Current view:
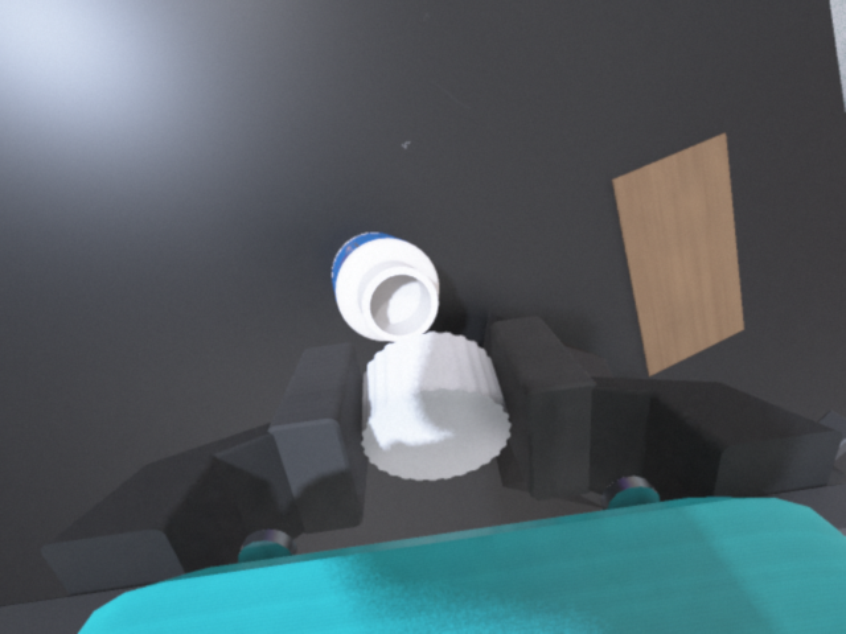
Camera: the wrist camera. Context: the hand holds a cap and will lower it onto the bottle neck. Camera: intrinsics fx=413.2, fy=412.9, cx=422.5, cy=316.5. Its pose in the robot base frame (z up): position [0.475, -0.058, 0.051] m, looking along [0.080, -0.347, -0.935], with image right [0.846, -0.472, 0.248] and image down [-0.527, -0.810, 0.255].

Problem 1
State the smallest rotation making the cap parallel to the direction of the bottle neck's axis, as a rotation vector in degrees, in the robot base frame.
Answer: [-16, 18, 0]
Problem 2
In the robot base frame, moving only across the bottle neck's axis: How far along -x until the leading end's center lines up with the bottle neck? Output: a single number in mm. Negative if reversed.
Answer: -5.3
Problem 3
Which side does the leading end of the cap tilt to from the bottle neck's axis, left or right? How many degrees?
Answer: 8° right
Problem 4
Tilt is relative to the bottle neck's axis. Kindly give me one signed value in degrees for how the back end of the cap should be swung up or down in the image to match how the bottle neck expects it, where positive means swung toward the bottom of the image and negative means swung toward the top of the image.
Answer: -23°
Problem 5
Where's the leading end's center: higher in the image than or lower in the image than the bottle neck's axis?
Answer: lower
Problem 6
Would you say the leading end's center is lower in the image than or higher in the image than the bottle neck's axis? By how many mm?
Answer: 7.9 mm lower
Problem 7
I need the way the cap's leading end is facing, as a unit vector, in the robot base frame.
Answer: [0.31, 0.27, -0.91]
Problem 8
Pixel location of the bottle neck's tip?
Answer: [401, 305]
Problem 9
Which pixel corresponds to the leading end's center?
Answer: [429, 381]
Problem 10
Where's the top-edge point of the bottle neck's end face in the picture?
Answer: [400, 268]
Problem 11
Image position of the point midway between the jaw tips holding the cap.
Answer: [428, 377]
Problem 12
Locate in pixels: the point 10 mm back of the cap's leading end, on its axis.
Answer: [434, 419]
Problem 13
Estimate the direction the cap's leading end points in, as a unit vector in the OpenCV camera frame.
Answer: [-0.09, -0.62, 0.78]
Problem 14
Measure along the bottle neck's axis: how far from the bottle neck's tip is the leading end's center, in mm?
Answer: 37.8 mm
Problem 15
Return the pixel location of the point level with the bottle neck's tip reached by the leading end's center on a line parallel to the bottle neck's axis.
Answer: [396, 331]
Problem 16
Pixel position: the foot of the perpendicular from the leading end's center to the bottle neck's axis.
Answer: [436, 346]
